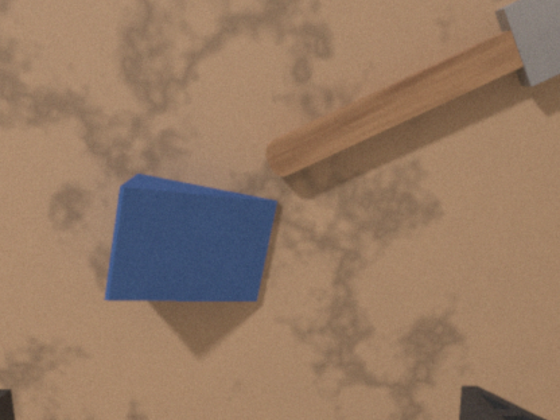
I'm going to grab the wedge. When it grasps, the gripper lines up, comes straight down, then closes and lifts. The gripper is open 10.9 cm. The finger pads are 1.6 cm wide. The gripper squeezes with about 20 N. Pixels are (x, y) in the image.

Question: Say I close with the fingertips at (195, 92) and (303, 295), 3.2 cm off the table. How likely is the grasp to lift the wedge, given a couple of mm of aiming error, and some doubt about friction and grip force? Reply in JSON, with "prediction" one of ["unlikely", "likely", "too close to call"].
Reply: {"prediction": "unlikely"}
